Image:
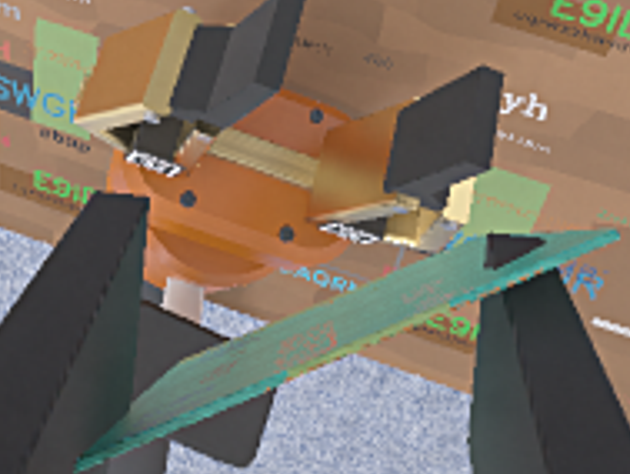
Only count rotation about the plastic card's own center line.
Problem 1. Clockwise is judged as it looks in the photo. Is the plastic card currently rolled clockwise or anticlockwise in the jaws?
Anticlockwise
